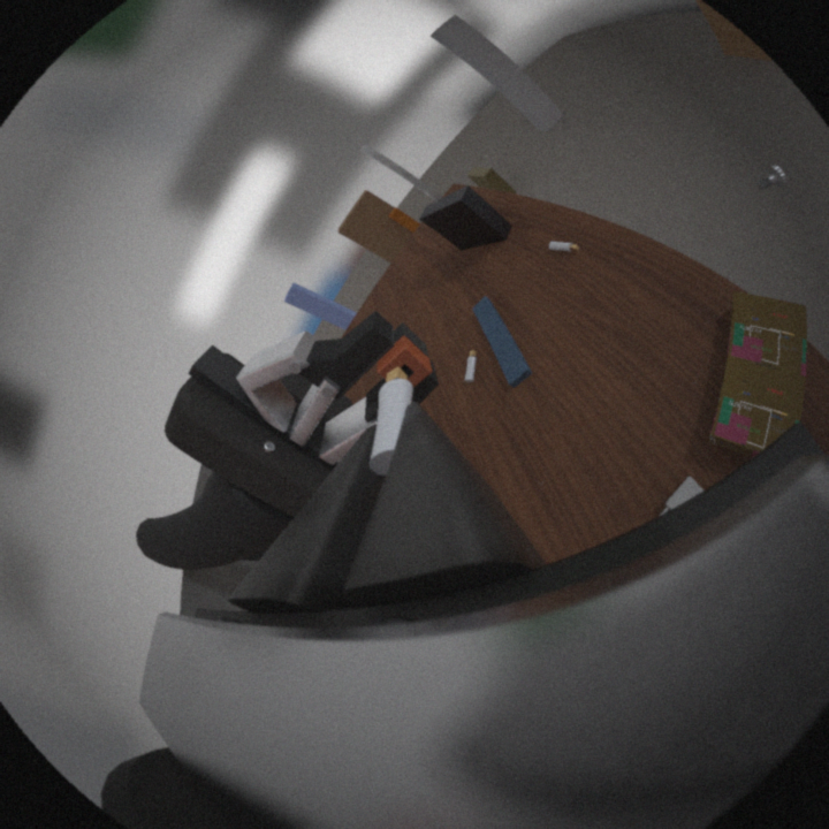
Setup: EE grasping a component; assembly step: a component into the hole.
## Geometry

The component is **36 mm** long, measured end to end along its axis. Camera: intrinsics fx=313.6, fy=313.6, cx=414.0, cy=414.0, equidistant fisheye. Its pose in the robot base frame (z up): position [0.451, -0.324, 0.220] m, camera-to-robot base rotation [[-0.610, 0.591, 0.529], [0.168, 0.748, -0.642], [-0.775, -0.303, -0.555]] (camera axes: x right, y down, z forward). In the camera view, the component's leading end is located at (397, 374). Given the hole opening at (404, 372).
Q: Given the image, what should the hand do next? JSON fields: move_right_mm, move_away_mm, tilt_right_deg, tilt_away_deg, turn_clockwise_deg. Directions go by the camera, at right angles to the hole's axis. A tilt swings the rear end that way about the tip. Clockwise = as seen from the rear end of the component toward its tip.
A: {"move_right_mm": 2.5, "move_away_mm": 3.2, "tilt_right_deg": 4, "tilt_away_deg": -4, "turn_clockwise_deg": -7}

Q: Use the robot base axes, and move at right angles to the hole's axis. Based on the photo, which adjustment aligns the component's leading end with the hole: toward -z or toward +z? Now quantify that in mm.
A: 3.8 mm -z

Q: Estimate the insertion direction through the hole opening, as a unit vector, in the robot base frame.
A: [0.10, -0.97, -0.20]

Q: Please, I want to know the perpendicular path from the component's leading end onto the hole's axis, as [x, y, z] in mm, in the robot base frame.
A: [1.0, 0.9, -3.8]
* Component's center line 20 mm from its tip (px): (393, 417)
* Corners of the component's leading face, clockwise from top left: (387, 373), (398, 366), (407, 375), (395, 382)
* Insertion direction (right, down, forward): [-0.06, -0.61, 0.79]
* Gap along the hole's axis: 6.5 mm
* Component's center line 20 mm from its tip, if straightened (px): (398, 413)
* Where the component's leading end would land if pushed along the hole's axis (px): (396, 364)
